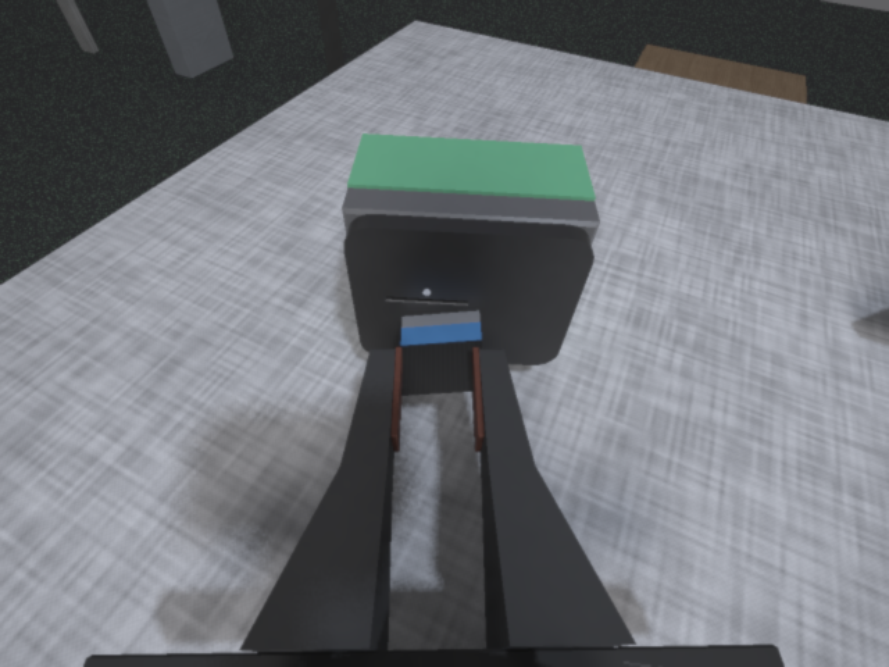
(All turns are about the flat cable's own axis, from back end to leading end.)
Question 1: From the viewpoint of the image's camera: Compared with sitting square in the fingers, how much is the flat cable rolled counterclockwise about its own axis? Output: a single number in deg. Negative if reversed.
8

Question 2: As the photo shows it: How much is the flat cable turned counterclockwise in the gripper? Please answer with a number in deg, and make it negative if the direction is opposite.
8
